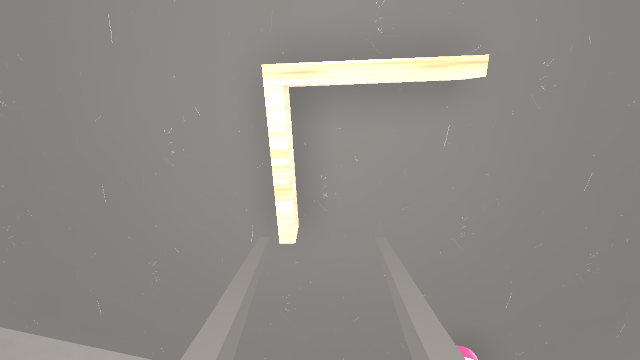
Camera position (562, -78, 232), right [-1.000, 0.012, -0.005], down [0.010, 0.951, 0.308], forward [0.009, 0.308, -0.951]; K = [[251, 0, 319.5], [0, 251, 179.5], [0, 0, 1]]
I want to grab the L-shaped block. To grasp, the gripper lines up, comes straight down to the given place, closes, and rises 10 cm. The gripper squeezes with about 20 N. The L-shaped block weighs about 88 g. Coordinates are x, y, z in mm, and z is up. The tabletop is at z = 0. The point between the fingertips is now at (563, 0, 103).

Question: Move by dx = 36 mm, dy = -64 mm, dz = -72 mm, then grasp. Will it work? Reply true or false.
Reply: true

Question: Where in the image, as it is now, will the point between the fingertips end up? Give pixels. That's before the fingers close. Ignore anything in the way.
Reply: (274, 118)

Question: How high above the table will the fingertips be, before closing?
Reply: 31 mm
